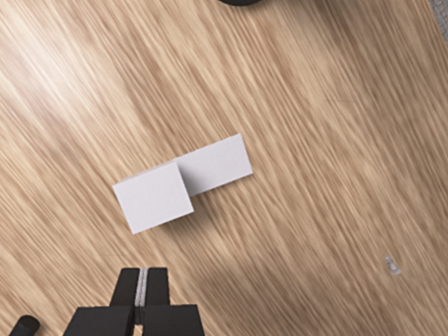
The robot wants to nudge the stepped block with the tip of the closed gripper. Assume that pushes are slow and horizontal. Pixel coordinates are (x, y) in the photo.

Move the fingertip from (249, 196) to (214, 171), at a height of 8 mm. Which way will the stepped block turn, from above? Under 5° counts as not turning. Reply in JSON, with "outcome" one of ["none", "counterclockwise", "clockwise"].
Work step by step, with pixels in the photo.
In the photo, it goes mostly left.
The center of mass is at (165, 187).
The push's line passes above the center of mass.
Pushing left, above the center of mass, turns it counterclockwise.
Answer: {"outcome": "counterclockwise"}
